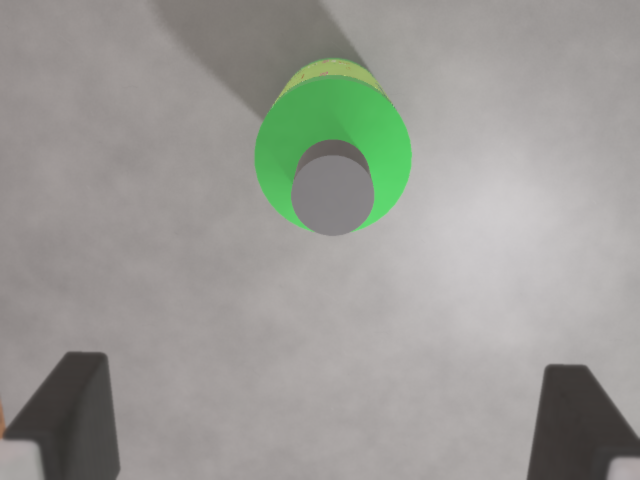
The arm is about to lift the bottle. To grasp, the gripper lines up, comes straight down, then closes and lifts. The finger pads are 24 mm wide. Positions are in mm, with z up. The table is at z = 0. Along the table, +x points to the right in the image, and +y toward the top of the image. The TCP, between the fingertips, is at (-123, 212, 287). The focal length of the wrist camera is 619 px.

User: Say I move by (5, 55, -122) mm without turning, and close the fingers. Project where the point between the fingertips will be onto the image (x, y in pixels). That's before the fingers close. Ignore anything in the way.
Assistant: (343, 64)

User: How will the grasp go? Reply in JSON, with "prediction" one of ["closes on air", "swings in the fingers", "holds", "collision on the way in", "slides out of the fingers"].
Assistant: {"prediction": "closes on air"}

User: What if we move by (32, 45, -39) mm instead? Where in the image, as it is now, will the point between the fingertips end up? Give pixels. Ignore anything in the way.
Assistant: (473, 140)

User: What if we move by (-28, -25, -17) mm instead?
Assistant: (201, 464)

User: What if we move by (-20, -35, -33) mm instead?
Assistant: (248, 456)

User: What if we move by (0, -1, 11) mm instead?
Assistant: (322, 463)
